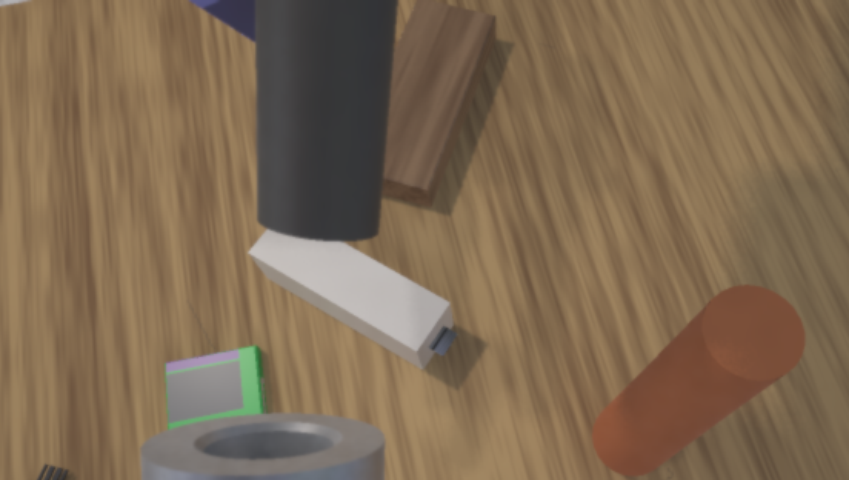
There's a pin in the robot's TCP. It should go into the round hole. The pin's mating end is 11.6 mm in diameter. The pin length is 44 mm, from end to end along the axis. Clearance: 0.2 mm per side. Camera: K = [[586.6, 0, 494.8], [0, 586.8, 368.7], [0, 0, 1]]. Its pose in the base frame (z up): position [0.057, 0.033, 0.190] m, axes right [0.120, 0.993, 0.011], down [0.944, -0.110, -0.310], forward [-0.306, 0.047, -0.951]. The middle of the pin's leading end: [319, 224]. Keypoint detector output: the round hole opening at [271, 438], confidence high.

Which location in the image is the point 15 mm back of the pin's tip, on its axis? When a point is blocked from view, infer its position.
[326, 55]

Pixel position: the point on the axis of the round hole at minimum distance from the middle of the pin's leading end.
[269, 218]

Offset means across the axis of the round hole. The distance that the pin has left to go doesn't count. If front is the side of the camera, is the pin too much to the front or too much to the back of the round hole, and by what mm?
Too much to the back, 3 mm.

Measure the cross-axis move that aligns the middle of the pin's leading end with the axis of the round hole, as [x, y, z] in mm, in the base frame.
[1.2, -3.8, 3.5]

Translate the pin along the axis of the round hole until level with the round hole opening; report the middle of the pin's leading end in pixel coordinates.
[319, 430]

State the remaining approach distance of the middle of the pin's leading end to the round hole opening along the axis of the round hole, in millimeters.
21 mm

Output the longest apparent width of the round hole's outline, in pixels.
130 px

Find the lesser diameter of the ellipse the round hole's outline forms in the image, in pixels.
32 px

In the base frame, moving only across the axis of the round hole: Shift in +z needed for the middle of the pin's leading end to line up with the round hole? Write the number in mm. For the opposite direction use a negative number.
4

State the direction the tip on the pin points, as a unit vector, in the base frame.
[0.68, -0.24, -0.69]

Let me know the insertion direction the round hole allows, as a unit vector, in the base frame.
[0.88, -0.15, -0.45]

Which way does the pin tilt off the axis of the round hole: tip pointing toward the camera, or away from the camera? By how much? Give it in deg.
away, 19 deg

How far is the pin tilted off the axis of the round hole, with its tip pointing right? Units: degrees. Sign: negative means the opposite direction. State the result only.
-1

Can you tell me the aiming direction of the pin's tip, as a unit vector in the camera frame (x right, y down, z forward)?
[-0.17, 0.88, 0.44]
